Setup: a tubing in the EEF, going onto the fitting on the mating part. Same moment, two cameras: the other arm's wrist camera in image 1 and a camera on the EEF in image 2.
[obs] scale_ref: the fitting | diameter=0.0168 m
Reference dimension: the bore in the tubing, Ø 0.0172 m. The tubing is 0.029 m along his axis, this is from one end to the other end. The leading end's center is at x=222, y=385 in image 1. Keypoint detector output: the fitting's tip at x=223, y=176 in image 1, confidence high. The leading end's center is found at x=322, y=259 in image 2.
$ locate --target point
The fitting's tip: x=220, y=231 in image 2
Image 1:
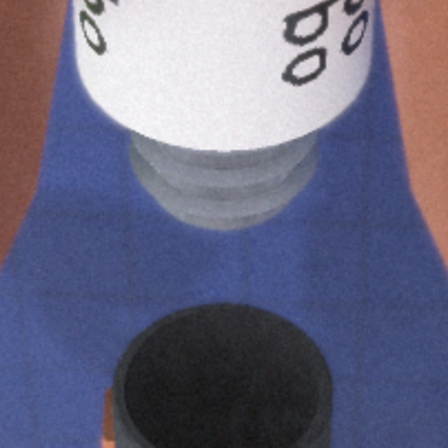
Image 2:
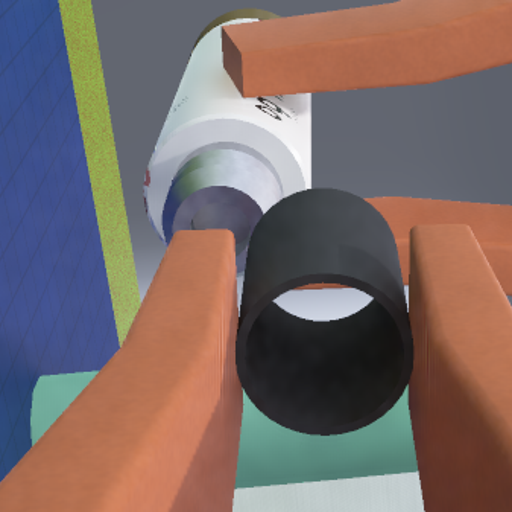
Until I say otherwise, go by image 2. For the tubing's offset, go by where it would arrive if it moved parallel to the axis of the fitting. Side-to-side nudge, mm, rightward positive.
-14 mm
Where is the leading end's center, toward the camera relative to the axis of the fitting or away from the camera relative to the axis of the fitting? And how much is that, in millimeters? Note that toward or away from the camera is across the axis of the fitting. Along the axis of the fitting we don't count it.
toward, 2 mm
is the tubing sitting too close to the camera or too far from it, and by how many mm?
too close to the camera, 2 mm
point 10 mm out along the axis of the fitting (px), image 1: x=223, y=252
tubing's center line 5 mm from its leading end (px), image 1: x=222, y=421
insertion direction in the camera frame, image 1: [0.00, -0.80, -0.61]
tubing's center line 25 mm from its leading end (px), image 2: x=324, y=342
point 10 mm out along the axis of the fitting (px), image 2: x=215, y=258
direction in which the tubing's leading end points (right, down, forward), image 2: [0.00, -0.44, 0.90]
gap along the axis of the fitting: 12 mm
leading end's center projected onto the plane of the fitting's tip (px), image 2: x=321, y=228
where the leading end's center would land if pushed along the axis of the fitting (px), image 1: x=222, y=295
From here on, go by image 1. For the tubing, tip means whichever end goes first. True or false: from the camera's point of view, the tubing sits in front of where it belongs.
True
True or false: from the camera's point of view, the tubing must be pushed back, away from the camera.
True
